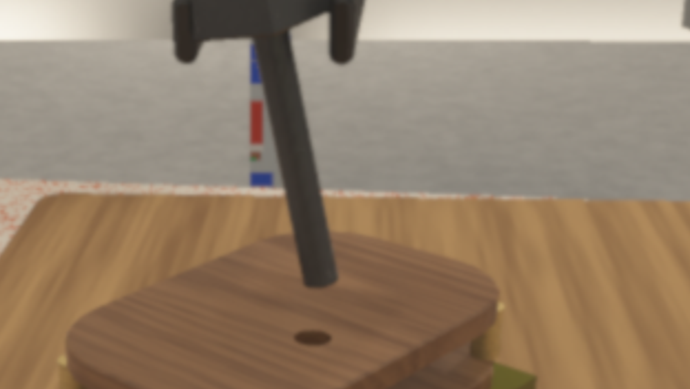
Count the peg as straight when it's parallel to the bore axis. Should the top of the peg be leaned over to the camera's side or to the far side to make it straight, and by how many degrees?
To the camera's side, 2 degrees.
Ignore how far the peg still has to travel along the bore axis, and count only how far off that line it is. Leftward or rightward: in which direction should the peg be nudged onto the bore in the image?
Leftward
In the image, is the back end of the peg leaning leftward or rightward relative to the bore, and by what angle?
Leftward, 12°
